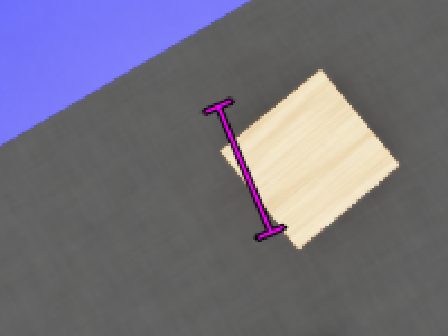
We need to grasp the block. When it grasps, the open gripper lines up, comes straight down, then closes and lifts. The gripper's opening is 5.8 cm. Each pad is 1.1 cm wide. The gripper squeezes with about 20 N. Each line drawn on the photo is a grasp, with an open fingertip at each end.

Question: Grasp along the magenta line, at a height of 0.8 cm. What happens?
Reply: A finger hits the block on the way in.
